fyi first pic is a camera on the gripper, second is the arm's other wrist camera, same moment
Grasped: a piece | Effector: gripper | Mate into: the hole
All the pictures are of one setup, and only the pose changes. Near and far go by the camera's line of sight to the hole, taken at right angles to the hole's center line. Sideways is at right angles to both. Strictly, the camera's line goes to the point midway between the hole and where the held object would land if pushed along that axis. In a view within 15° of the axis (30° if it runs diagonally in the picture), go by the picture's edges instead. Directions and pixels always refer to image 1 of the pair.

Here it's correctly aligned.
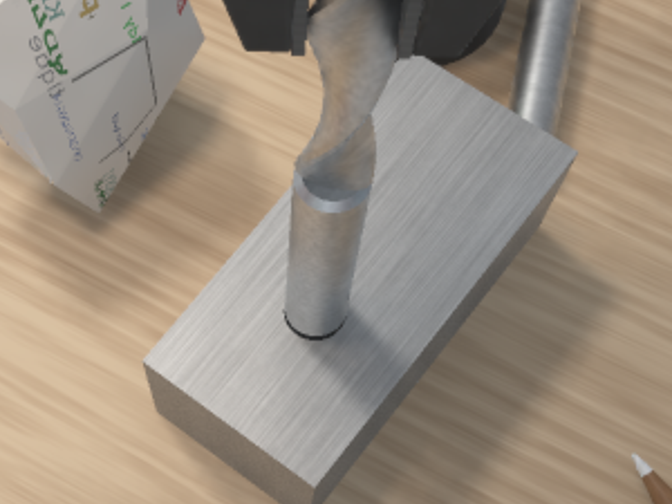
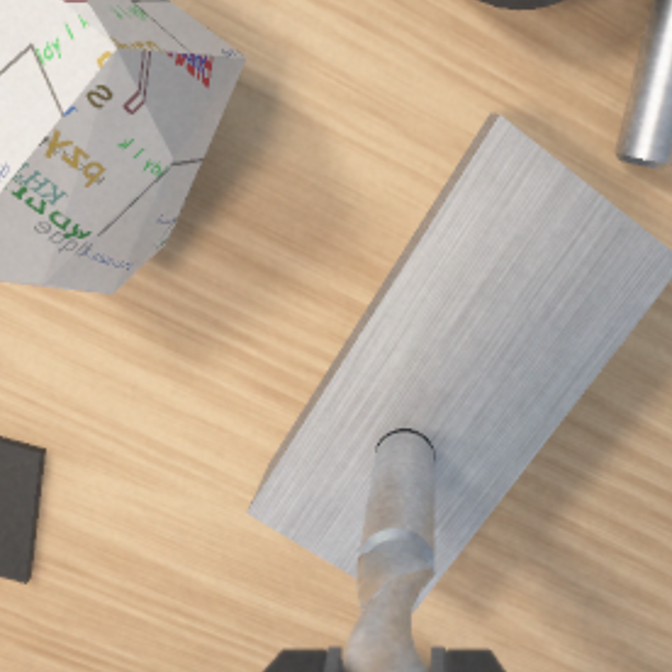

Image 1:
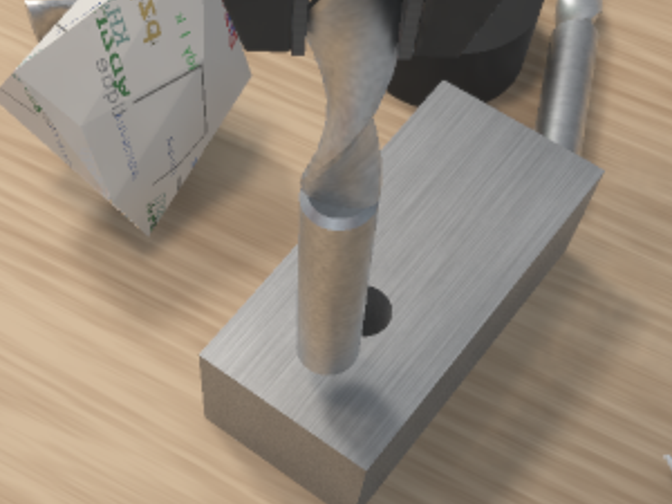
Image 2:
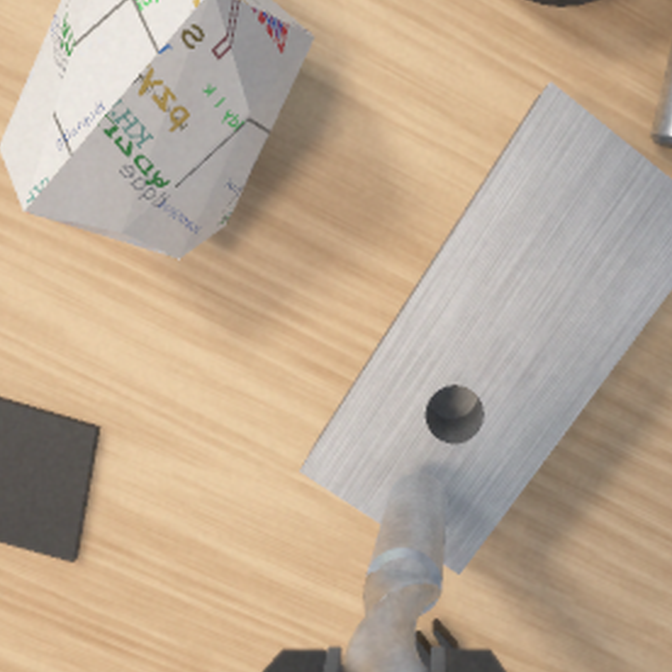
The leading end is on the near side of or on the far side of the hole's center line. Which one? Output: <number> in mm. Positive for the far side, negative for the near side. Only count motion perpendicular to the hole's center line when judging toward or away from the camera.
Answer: -16.4
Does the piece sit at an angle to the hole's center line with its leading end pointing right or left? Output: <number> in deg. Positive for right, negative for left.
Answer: 1.9
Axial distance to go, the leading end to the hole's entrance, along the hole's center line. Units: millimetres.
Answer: 10.6 mm

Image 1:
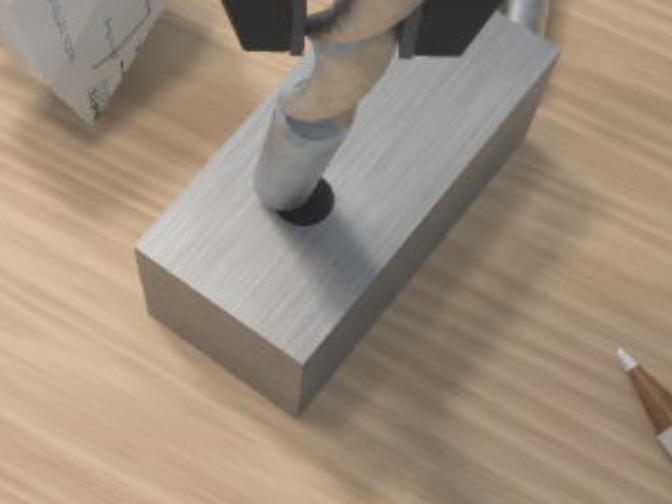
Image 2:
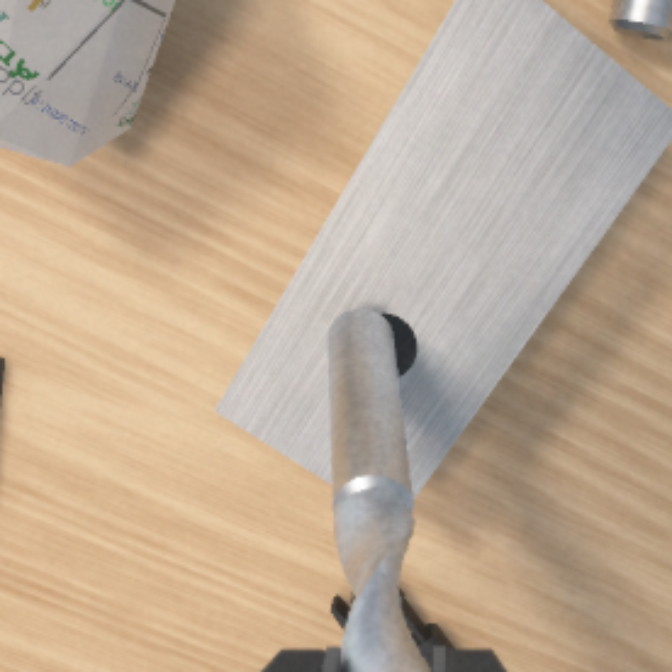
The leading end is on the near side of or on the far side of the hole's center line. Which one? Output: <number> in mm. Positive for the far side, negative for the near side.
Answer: 2.6
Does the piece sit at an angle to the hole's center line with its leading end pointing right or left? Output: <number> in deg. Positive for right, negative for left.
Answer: -5.6
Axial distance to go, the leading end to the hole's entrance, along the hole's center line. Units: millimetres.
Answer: 2.1 mm

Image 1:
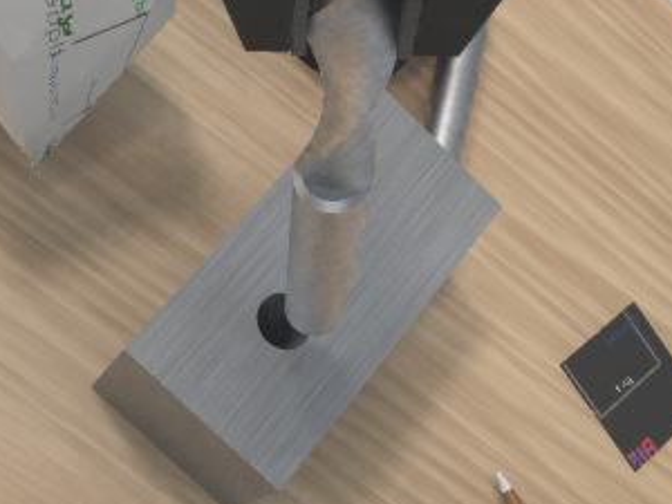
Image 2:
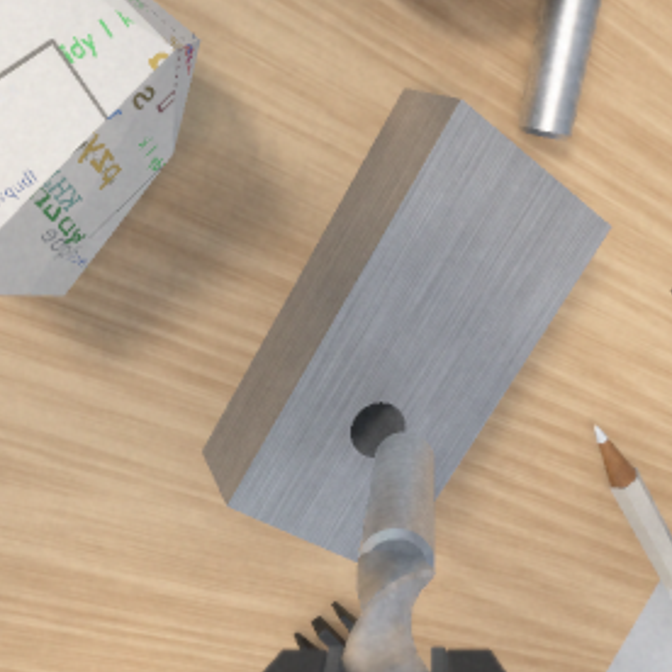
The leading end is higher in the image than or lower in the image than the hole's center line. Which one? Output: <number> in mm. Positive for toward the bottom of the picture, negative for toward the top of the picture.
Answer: 1.6
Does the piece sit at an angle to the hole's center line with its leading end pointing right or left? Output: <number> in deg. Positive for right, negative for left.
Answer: 21.1
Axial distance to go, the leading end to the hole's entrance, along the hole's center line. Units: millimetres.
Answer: 12.8 mm

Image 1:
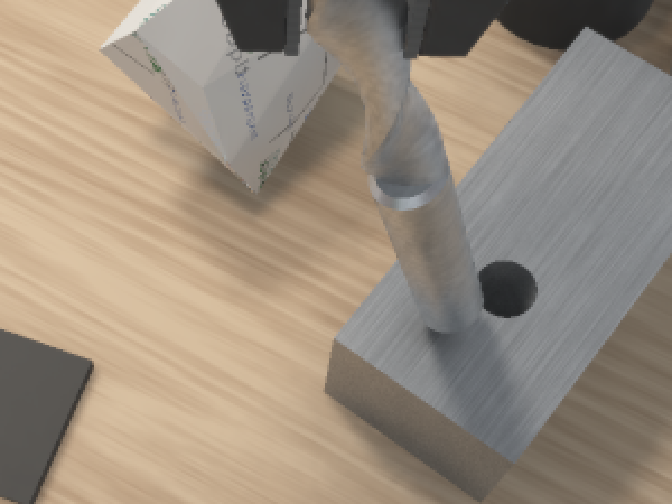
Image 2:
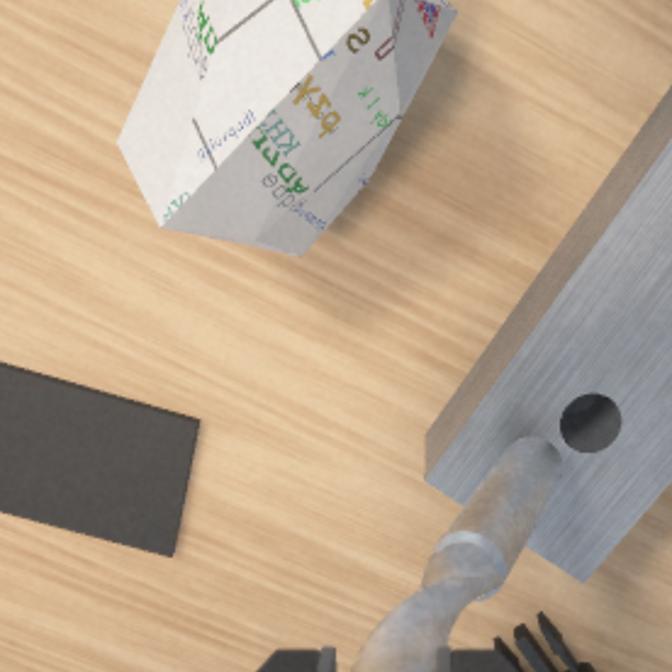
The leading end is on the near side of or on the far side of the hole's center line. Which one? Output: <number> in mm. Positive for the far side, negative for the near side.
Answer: -10.6
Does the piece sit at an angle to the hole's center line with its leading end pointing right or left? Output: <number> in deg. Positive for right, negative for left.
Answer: 16.2
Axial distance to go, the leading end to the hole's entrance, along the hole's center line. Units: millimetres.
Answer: 5.2 mm

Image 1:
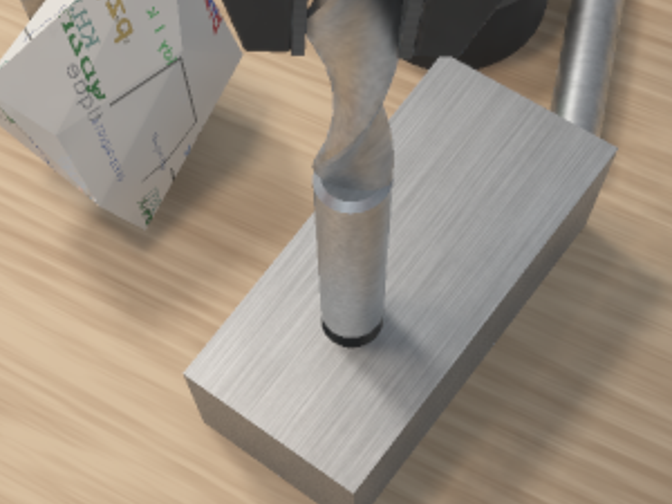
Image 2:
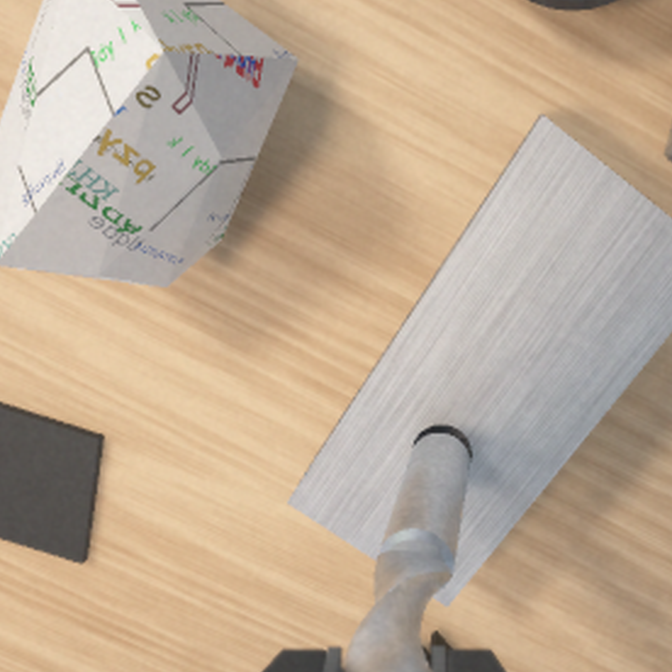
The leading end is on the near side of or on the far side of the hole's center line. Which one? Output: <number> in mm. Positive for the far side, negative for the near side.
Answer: 0.0
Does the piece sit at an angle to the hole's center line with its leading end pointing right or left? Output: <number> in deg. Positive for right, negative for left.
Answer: -0.1
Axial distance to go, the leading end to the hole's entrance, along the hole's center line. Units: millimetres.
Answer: 3.8 mm
